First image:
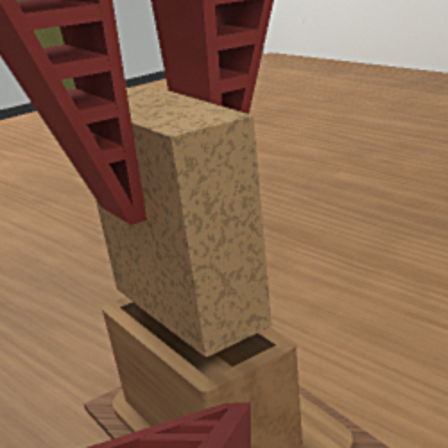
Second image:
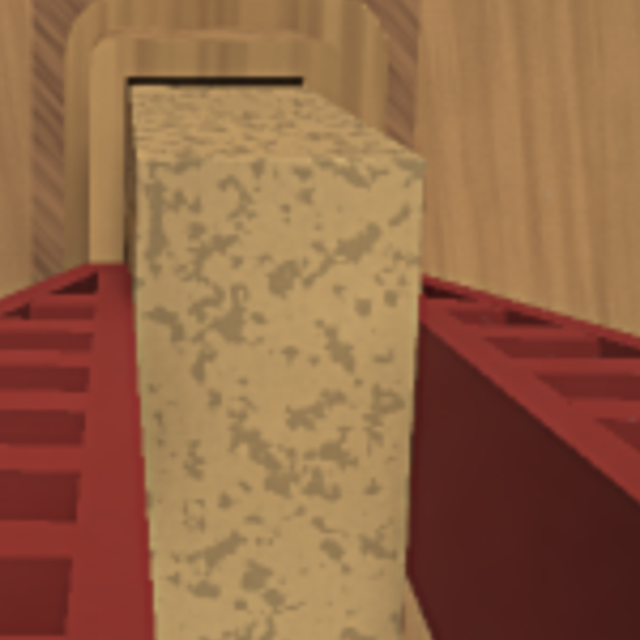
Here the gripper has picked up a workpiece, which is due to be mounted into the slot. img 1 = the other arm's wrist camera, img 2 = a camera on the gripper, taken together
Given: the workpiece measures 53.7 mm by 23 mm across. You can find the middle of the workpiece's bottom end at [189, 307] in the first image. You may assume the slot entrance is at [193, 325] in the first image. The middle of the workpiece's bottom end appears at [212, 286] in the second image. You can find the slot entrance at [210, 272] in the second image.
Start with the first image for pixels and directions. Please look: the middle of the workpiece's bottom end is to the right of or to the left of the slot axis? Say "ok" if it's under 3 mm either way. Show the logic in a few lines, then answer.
Leading end at [189, 307], slot at [193, 325]
Gap along the axis ≈ 6.9 mm
Pushed straight in, it lands at [193, 325]
Its miss has a component of 0.5 px left
Scale that way ≈ 3.19 px/mm
Offset = 0.5 / 3.19 = 0.2 mm
So: ok

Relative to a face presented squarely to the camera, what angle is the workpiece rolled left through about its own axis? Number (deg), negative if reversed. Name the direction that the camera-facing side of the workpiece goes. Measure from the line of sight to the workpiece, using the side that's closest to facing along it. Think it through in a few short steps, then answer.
Across its leading end, its midline runs from [157, 320] to [220, 294]
Square to the camera, that would run from [152, 312] to [226, 301]
So it's rolled about 27° right
So: -27

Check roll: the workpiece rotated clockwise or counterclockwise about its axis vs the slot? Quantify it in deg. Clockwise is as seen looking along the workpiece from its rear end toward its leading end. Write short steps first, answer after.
Across its leading end, its midline runs from [157, 320] to [220, 294]
Matched to the slot, that would run from [157, 320] to [220, 294]
So it's rolled about 0°
So: 0°

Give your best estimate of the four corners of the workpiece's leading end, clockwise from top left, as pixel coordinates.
[116, 289], [177, 266], [271, 326], [206, 357]

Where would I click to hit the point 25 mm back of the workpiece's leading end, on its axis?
[177, 233]

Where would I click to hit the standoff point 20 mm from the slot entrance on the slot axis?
[184, 269]

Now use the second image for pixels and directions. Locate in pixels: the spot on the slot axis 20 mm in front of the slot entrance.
[223, 313]

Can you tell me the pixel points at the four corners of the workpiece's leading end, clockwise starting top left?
[129, 85], [305, 87], [291, 477], [124, 474]

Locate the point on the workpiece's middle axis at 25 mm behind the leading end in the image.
[230, 344]

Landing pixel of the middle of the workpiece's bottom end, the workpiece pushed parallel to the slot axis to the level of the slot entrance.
[208, 273]

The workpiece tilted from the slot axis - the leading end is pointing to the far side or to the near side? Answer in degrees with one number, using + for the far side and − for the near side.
0
